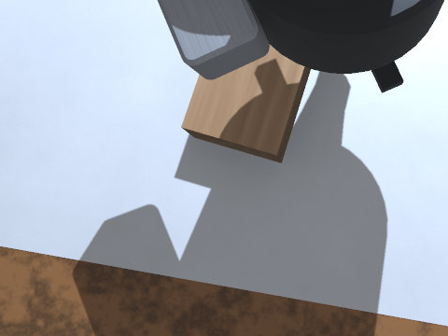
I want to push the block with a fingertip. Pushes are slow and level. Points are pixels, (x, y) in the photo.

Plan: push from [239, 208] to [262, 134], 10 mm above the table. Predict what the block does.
It slides, and turns counterclockwise by about 10° (seen from above).
